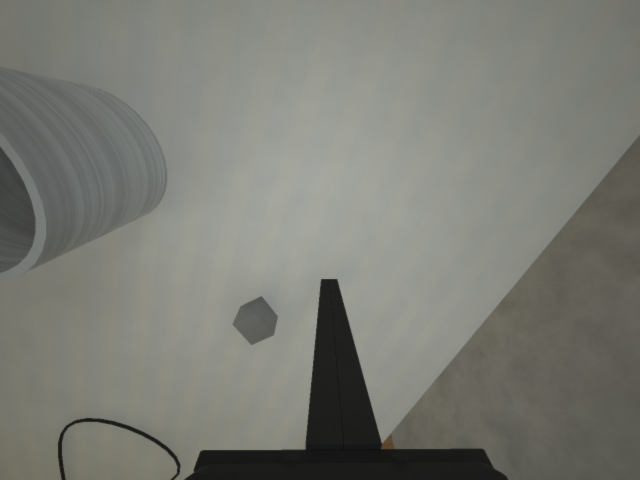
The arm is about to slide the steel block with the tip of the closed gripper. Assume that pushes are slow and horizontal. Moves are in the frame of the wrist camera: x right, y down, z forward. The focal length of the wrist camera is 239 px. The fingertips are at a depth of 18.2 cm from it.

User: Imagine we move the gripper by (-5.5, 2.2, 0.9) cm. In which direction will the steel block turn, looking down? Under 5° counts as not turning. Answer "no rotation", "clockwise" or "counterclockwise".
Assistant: counterclockwise

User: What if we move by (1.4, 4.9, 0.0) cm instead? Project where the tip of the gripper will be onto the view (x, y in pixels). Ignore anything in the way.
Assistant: (346, 349)
